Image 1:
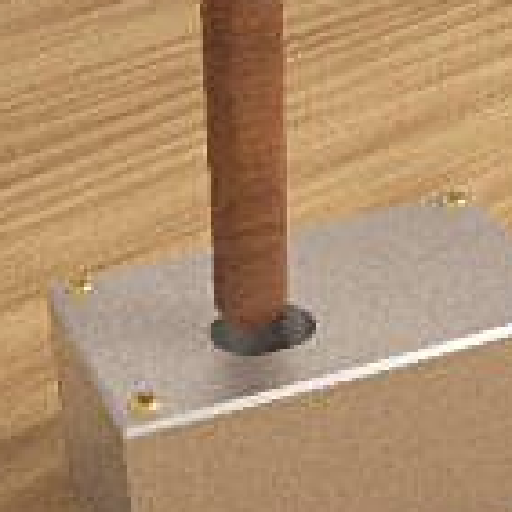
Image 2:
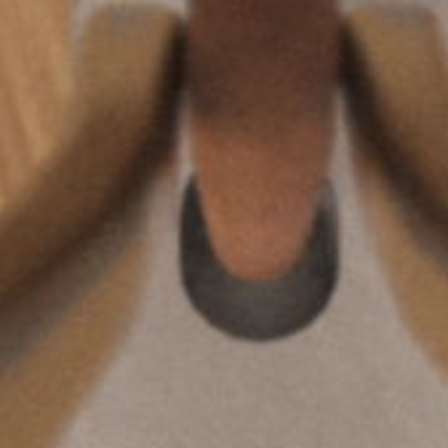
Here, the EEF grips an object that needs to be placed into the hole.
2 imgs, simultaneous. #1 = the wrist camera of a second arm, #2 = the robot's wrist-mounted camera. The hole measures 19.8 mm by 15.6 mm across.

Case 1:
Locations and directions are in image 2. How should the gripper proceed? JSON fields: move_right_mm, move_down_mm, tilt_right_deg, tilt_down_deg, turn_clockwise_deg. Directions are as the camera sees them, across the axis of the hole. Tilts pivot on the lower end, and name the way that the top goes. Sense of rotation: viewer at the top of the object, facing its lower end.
{"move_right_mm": 0.1, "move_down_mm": 2.0, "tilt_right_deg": 0, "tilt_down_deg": 0, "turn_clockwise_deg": 0}

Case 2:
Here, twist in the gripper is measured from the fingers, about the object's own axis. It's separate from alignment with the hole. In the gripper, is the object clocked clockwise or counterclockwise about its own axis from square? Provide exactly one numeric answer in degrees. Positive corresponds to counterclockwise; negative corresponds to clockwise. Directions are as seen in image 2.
0
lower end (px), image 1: [252, 318]
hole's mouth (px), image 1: [262, 328]
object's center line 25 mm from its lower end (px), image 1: [248, 195]
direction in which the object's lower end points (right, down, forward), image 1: [0.05, 0.87, 0.49]
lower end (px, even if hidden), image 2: [258, 213]
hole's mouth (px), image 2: [259, 238]
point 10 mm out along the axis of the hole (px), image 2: [259, 225]
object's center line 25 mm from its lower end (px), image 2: [259, 173]
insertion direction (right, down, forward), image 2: [0.01, 0.26, 0.97]
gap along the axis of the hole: 2.6 mm
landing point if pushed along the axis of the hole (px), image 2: [258, 216]
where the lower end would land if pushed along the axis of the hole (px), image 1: [252, 331]

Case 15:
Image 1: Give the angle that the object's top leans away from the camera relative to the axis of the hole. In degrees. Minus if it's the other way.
0
